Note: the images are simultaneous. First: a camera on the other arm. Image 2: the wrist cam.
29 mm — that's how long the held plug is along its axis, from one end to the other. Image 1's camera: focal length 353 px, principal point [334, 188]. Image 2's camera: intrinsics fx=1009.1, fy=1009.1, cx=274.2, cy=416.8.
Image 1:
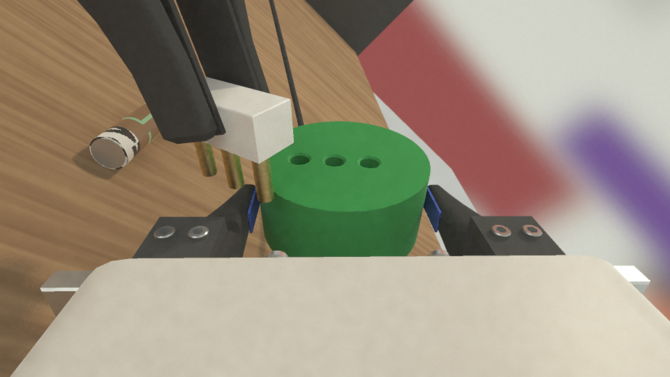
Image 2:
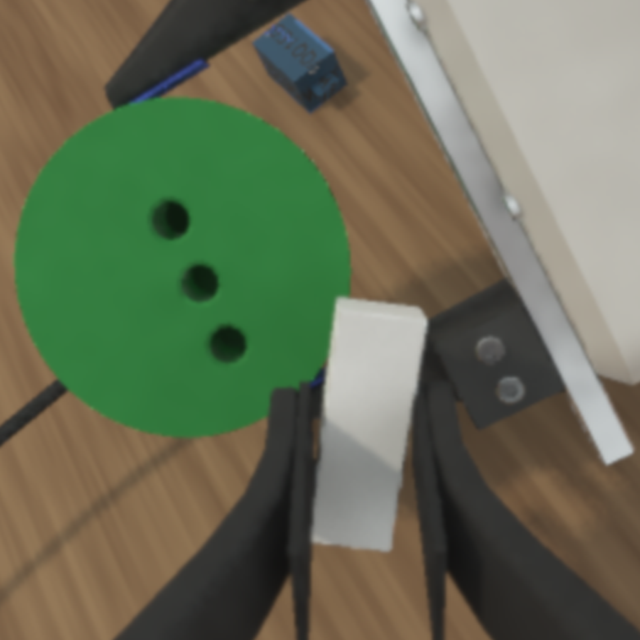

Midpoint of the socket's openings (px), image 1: [334, 160]
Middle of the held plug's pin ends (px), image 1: [236, 184]
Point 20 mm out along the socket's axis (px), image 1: [335, 104]
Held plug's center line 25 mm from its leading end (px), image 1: [220, 105]
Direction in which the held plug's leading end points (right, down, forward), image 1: [0.00, 0.82, 0.57]
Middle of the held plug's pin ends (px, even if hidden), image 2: [357, 390]
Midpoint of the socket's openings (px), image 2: [199, 284]
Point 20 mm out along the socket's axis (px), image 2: [184, 298]
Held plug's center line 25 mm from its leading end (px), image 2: [364, 428]
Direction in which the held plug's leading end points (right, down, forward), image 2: [0.04, -0.26, 0.96]
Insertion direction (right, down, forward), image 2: [0.04, -0.24, 0.97]
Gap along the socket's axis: 0.6 mm
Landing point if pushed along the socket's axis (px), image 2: [357, 389]
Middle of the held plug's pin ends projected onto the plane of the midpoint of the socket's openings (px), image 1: [236, 186]

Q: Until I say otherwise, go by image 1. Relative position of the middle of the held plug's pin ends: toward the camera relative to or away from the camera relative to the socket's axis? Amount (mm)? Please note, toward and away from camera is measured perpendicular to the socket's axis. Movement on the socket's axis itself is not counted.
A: Toward, 12.1 mm

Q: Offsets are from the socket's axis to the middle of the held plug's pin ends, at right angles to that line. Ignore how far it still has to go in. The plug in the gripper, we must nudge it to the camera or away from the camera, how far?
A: Away from the camera, 12.1 mm.

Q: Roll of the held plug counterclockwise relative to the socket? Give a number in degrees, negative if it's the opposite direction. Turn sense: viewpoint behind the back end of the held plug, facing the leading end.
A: -31

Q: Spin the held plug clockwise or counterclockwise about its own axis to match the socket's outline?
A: Counterclockwise

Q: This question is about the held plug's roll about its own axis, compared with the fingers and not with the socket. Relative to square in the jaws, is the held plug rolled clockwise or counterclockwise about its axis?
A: Clockwise
